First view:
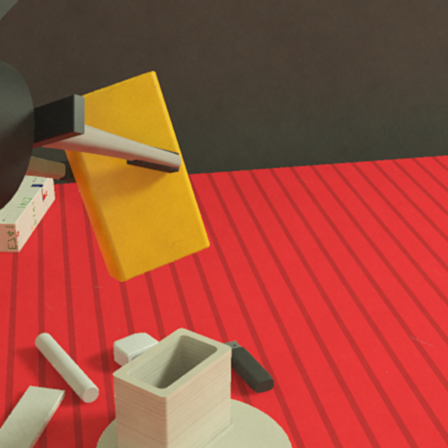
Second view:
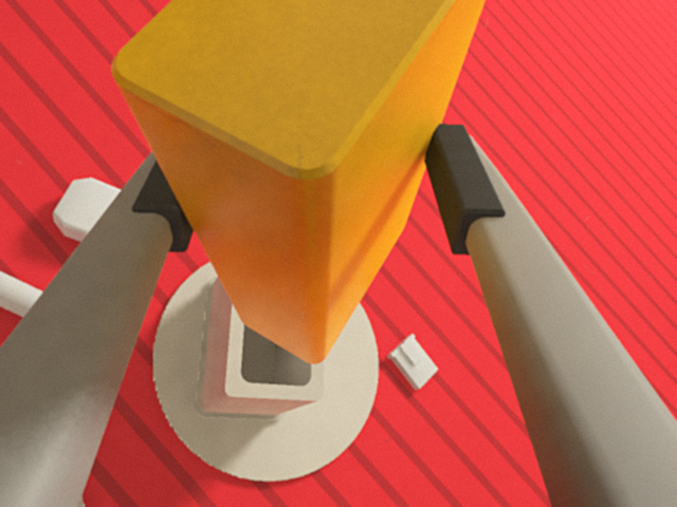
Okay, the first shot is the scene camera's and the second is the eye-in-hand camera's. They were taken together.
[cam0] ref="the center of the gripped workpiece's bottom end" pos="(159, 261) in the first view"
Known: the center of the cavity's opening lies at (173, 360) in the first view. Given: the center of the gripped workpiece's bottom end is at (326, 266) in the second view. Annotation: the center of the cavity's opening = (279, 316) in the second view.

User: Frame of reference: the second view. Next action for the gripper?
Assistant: Swing the gripped workpiece's rear end 21° to the right, pivoting on its leading end. Roll it 31° anticlockwise, as seen from its rear end. Shift the gripped workpiece 5 mm to the right and 3 mm toward the top of the picture. Then slide it straight in.
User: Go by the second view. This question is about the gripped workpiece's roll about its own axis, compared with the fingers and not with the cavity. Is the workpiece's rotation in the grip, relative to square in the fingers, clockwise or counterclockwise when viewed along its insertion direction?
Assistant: Clockwise
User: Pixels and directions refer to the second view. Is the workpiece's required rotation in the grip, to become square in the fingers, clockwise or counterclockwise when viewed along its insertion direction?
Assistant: Counterclockwise
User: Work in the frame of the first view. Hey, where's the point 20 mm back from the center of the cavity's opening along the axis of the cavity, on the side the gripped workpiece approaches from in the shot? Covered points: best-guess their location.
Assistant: (172, 328)
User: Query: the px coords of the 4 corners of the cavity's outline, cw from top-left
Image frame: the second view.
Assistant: (249, 250), (313, 260), (311, 386), (239, 382)
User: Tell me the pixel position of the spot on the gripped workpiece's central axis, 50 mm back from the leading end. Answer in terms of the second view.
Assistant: (330, 163)
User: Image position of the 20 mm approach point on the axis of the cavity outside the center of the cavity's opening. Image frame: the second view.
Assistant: (296, 301)
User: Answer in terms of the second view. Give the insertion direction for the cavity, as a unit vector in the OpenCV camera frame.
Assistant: [-0.40, 0.37, 0.84]
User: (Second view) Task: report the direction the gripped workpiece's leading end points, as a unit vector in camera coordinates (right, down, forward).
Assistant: [-0.04, 0.40, 0.92]
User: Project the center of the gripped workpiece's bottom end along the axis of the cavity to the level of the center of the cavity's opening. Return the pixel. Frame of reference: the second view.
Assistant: (266, 322)
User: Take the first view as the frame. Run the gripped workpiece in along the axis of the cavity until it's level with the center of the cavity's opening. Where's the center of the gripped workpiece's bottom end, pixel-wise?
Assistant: (162, 360)
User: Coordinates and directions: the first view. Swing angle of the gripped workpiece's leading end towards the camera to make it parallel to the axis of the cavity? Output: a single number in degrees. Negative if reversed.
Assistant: -13
